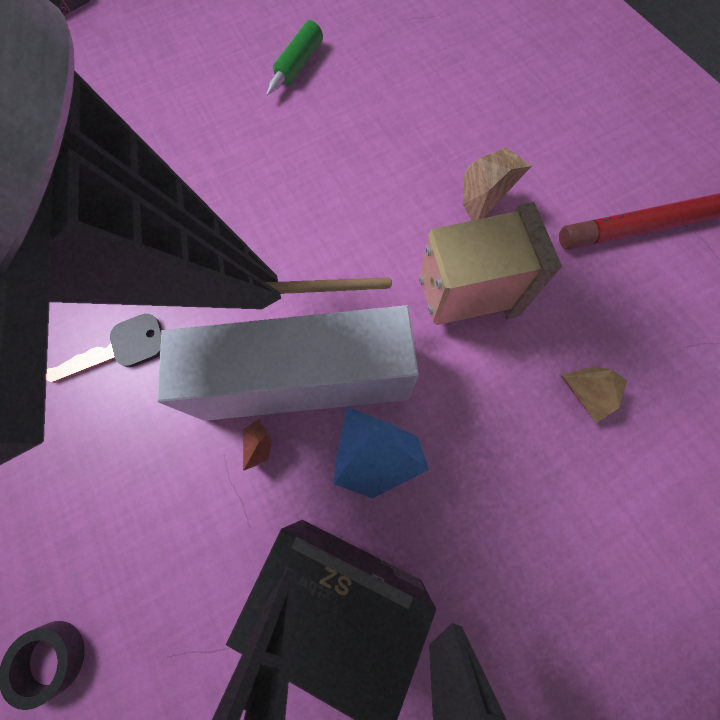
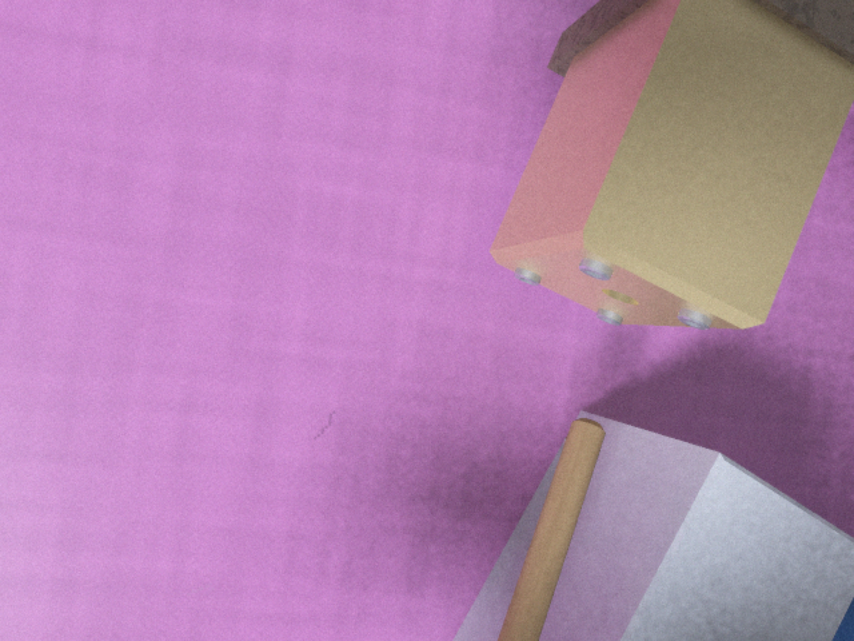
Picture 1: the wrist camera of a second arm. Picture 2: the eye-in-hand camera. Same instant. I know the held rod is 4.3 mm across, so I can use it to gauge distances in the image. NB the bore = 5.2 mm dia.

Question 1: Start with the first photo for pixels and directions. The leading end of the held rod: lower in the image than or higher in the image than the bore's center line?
higher
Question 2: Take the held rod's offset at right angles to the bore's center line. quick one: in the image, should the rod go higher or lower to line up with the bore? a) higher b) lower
b
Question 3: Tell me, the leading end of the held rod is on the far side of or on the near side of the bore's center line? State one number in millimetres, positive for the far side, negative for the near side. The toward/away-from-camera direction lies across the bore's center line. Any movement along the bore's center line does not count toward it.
-5.8
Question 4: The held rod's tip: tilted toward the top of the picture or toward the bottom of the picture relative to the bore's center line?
down
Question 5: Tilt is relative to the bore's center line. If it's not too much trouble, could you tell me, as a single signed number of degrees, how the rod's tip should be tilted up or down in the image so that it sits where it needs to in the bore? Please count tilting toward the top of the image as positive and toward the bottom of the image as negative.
+9°
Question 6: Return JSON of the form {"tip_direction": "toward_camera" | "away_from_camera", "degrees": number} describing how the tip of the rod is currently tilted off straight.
{"tip_direction": "away_from_camera", "degrees": 12}
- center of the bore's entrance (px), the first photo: (432, 282)
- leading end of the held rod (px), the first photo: (390, 282)
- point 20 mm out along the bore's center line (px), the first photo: (383, 293)
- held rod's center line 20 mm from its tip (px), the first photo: (340, 285)
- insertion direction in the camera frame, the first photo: [0.98, -0.22, 0.04]
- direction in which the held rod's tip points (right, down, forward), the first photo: [0.96, -0.09, 0.25]
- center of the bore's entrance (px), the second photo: (620, 296)
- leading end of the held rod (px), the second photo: (590, 422)
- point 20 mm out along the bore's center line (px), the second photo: (562, 434)
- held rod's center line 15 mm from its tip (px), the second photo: (551, 539)
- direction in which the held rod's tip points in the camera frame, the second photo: [0.37, -0.87, 0.33]
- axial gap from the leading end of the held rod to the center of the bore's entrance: 17.4 mm
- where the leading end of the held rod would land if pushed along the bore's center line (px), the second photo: (643, 295)
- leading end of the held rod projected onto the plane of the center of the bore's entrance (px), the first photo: (434, 273)
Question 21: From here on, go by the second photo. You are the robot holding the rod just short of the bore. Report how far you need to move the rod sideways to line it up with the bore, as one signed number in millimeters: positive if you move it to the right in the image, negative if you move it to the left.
-2.6 mm
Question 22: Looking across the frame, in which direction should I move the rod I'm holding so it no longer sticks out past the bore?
To the left.
